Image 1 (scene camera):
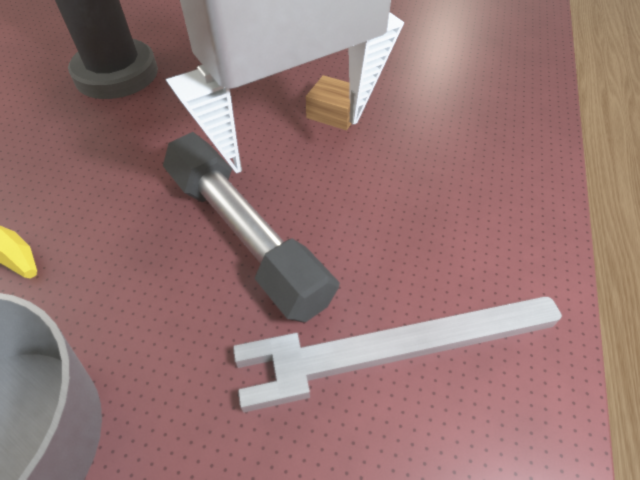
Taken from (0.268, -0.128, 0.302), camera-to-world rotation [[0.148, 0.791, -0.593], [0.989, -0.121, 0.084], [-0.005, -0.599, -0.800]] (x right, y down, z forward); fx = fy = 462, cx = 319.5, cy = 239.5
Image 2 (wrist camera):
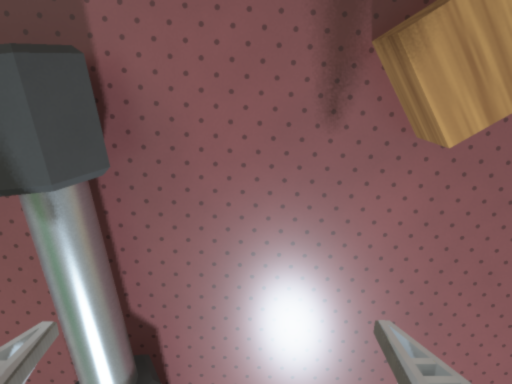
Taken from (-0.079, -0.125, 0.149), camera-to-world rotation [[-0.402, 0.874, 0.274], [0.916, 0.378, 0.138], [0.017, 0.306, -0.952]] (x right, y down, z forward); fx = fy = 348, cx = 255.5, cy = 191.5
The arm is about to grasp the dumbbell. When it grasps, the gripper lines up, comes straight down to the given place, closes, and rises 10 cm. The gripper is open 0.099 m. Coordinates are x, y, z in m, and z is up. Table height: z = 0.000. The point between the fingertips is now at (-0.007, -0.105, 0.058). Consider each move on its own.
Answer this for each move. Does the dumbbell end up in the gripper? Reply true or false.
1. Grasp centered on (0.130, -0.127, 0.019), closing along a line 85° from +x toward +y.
false
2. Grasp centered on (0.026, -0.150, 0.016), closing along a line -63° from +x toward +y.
true
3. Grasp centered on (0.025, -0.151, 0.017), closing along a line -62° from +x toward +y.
true
